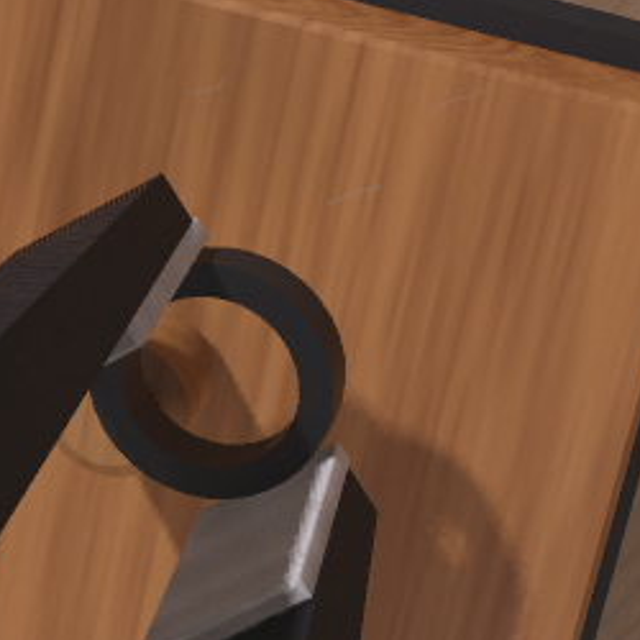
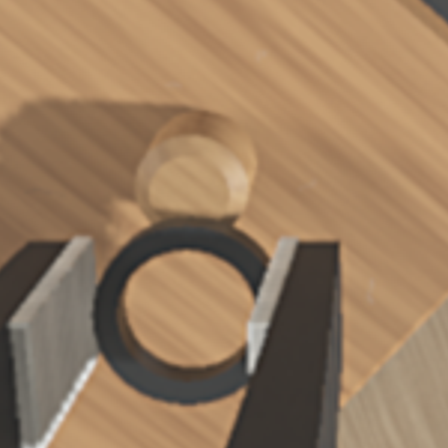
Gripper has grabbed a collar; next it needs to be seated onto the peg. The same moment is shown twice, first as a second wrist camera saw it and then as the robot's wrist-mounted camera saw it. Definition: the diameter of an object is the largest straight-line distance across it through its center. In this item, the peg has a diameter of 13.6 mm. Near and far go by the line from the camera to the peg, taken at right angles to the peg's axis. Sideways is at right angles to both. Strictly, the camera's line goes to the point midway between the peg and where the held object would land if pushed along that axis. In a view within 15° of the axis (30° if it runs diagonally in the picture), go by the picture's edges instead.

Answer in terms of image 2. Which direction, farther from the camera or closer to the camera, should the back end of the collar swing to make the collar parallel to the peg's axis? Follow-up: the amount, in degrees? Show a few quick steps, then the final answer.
Leading end at (192,303)
10 mm back along its center line: (181,332)
If it were straight, that would be at (180,339)
The difference has a component of 7.3 px closer to the camera
At about 8.05 px/mm, that's 7.3 / 8.05 = 0.9 mm
Its back end leans asin(0.9 / 10) = 5° that way, so its leading end points farther from the camera
Final answer: 5 degrees farther
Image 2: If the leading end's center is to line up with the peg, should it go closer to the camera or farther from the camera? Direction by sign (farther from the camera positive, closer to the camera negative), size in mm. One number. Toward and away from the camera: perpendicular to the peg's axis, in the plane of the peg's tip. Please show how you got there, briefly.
Image 2: leading end at (192,303), peg at (189,194)
Image 1: leading end at (226,362), peg at (109,416)
Let g be the gap along the axis, d the offset away from image 2's camera, and s the offset to the right in image 2
s ≈ 4.9 mm
In image 2 it looks 12.1 mm out along the axis: 0.36 g + 0.93 d - 0.04 s = 12.1
In image 1 it looks -9.7 mm out along the axis: 0.46 g - 0.62 d - 0.64 s = -9.7
Solving: g = 2.3 mm, d = 12.3 mm
Final answer: -12.3
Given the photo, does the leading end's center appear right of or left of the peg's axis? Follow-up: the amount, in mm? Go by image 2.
4.9 mm right
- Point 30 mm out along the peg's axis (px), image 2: (147,296)
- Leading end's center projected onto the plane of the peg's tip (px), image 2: (195,296)
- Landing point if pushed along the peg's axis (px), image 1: (231,353)
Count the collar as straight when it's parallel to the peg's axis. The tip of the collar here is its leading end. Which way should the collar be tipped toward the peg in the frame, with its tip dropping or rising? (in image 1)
dropping
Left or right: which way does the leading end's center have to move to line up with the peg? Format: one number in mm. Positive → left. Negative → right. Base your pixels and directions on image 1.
11.6
